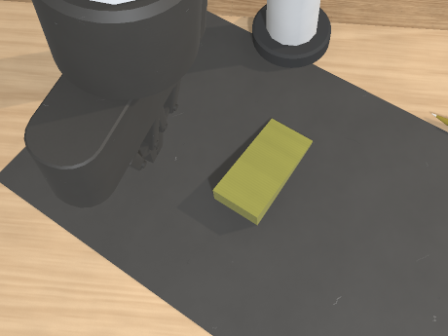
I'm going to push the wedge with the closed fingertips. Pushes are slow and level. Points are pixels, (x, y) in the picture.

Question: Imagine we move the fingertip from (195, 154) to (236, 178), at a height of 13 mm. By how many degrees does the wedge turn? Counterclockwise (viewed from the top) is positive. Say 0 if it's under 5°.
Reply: 17
